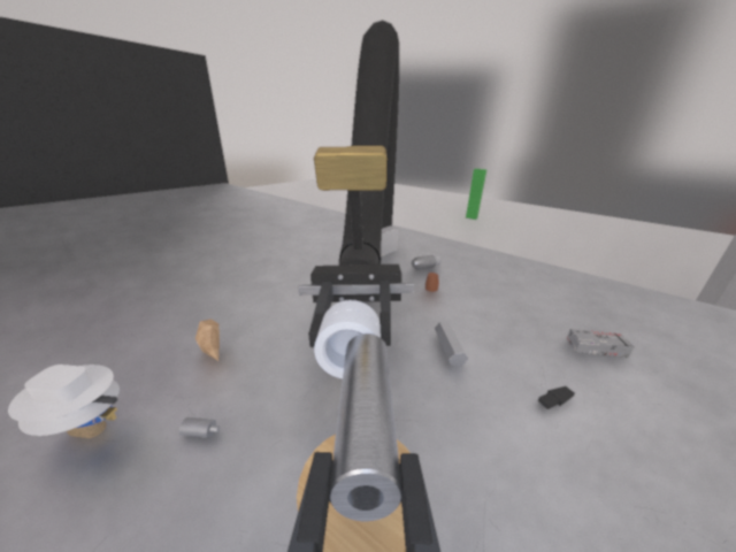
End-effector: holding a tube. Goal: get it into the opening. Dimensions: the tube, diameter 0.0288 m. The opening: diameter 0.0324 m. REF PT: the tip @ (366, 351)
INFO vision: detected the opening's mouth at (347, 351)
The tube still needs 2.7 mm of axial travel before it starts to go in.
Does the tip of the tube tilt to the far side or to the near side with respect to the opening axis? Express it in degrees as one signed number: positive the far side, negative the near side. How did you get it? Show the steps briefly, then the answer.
If it were straight, the tube would be seen about 34° from end-on
It's seen about 34° from end-on
Its rear end leans 34 - 34 = 0°
Answer: 0

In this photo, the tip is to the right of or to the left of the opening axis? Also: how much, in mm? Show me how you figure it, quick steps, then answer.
Tip at (366, 351), opening at (347, 351)
Gap along the axis ≈ 2.7 mm
Pushed straight in, it lands at (366, 348)
Its miss has a component of 18.2 px right
Scale that way ≈ 1.41 px/mm
Offset = 18.2 / 1.41 = 12.9 mm
Answer: right, 12.9 mm

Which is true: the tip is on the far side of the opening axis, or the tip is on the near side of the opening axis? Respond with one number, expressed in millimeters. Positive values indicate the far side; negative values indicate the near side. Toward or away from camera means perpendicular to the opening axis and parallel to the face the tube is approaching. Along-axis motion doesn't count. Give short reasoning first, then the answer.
Tip at (366, 351), opening at (347, 351)
Gap along the axis ≈ 2.7 mm
Pushed straight in, it lands at (366, 348)
Its miss has a component of 4.1 px to the near side
Scale that way ≈ 1.2 px/mm
Offset = 4.1 / 1.2 = 3.4 mm
Answer: -3.4

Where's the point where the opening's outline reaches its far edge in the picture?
(346, 370)

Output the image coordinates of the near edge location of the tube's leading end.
(368, 333)

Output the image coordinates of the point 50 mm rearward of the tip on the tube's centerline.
(366, 404)

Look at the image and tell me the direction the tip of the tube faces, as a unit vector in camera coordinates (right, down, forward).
[-0.01, -0.34, 0.94]

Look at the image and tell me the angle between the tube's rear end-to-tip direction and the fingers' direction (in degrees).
1°

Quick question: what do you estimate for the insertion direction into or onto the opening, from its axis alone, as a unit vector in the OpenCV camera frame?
[0.00, -0.34, 0.94]
